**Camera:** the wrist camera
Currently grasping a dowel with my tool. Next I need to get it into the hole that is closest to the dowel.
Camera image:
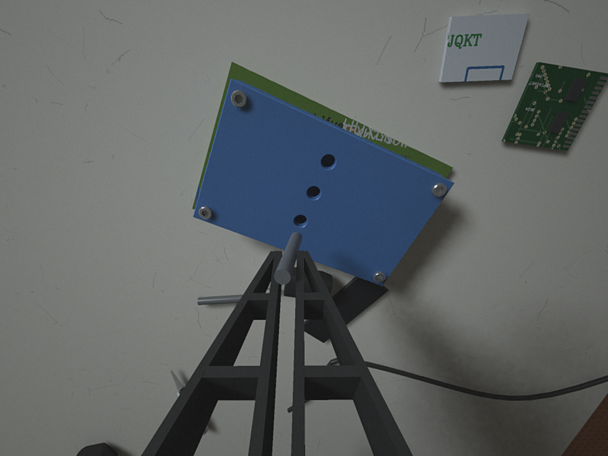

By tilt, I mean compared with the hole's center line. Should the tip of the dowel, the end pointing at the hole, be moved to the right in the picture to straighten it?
No
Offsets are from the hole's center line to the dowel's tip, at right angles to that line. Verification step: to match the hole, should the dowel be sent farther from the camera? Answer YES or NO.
YES
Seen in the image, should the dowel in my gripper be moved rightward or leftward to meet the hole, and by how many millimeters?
Rightward, 1.6 mm
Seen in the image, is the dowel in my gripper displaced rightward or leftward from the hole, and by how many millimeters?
Leftward, 1.6 mm
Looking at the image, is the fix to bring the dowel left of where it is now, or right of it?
The fix is to bring it right.
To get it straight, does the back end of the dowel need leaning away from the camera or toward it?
Away from the camera
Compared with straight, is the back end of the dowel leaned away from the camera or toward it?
Toward the camera
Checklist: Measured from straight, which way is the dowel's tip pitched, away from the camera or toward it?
The tip is pitched 9° away from the camera.
